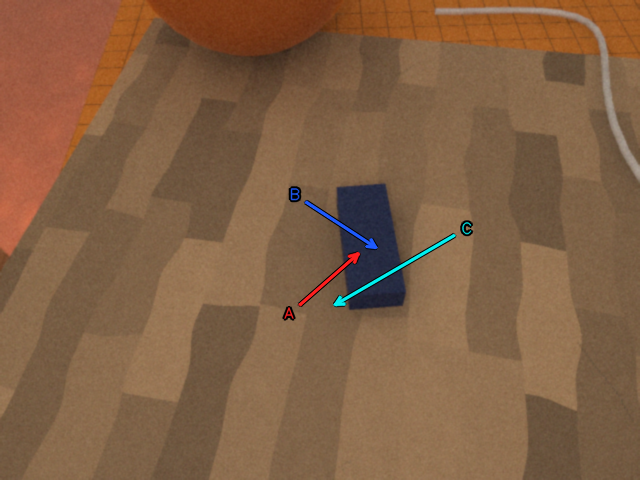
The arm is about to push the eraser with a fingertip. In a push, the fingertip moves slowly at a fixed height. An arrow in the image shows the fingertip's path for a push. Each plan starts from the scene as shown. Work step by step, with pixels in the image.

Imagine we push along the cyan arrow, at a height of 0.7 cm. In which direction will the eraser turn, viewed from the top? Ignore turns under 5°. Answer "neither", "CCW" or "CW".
Center of mass: [368, 243]
Path: [453, 235] to [335, 304]
Looking along the push, its line passes 1.7 cm left of the center of mass.
Pushing on the left turns it clockwise.
Answer: CW

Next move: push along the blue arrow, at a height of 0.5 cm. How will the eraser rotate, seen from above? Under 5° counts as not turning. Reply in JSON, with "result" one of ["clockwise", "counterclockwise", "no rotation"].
Center of mass: [368, 243]
Path: [306, 202] to [375, 247]
Looking along the push, its line passes 0.1 cm left of the center of mass.
The fingertip meets that side 44° from head-on, so it slides along it, and the force ends up left of the center of mass.
That turns it clockwise.
Answer: {"result": "clockwise"}
